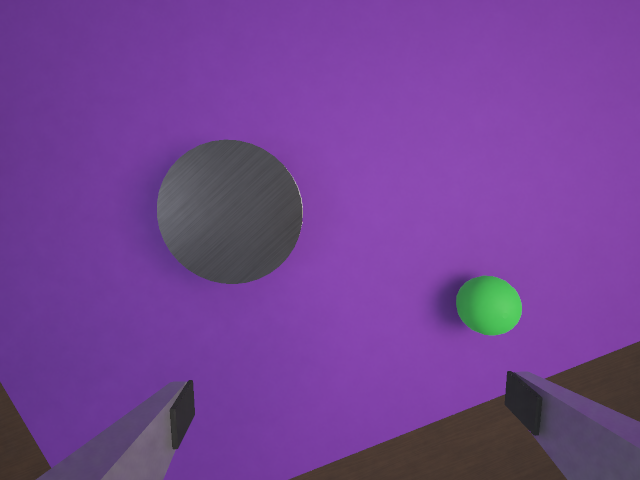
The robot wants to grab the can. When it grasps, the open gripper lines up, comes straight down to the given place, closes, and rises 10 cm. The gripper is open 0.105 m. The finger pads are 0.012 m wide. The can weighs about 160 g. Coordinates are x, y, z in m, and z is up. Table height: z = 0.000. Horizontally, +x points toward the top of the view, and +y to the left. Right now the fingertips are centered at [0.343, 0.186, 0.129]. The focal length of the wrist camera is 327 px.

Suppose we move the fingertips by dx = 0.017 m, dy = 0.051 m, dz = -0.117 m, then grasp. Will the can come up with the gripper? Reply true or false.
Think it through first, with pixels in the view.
Open fingertips: [174, 268] and [330, 266]
Their height above the table: 0.012 m
Way in: clear.
The fingers overlap it by 0.023 m from their tips.
They meet a corner or a slope.
That's too steep for friction to hold.
Answer: false
